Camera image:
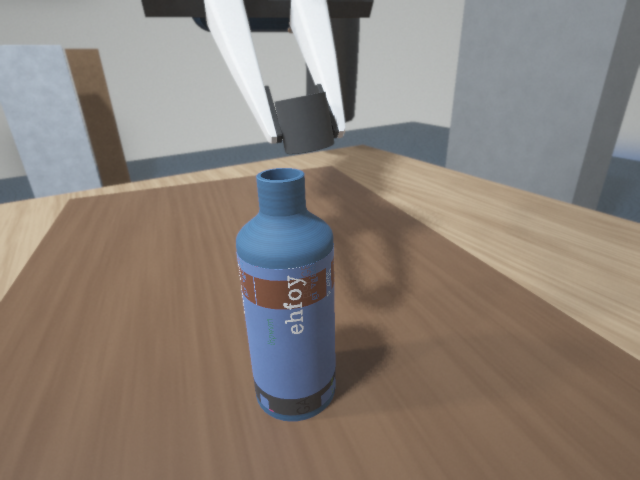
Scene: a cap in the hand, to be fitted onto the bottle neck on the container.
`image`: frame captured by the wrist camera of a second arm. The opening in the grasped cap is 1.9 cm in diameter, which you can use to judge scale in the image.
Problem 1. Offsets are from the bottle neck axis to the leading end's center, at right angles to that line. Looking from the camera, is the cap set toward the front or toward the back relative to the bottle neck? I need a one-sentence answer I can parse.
It is set toward the back.
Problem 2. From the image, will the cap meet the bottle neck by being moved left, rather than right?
Yes
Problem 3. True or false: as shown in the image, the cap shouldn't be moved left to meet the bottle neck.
False
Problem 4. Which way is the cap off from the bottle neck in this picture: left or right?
right
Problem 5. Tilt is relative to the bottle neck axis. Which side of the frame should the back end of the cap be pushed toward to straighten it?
Right
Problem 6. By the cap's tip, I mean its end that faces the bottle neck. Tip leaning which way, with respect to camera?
Toward the camera.
